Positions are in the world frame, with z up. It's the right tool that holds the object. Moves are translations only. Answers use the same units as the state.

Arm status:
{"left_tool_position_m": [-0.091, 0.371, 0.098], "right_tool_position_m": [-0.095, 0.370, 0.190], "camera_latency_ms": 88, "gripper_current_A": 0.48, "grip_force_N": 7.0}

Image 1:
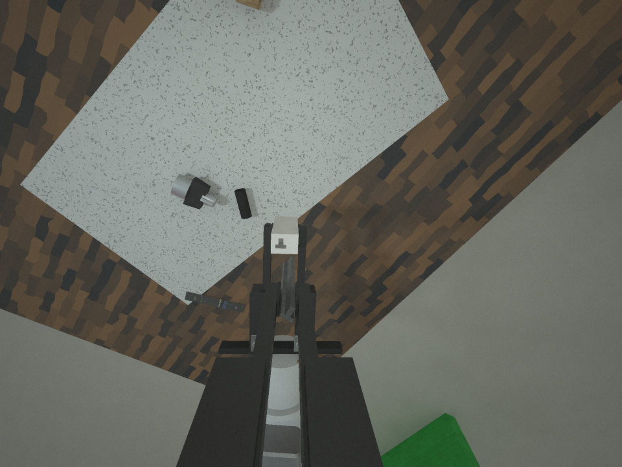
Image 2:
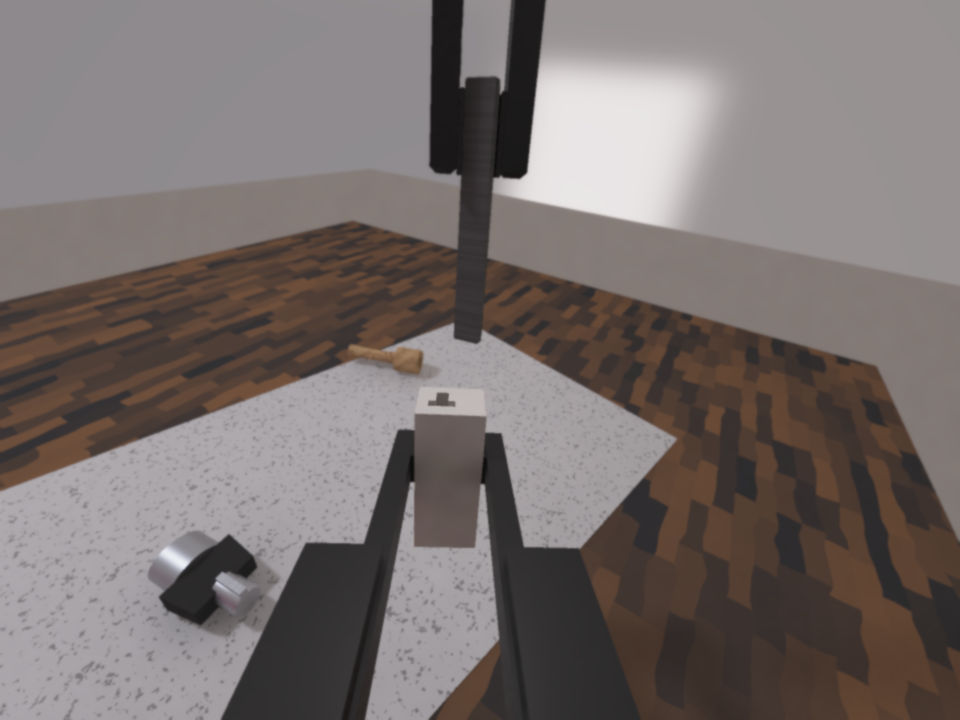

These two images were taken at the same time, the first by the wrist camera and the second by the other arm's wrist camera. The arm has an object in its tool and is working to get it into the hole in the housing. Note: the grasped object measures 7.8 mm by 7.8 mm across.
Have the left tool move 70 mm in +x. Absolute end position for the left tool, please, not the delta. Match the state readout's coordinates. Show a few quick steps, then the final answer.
Now at [-0.091, 0.371, 0.098]
Move by [0.070, 0.000, 0.000]
x: -0.091 + 0.070 = -0.021
y: 0.371 + 0.000 = 0.371
z: 0.098 + 0.000 = 0.098
=> [-0.021, 0.371, 0.098]
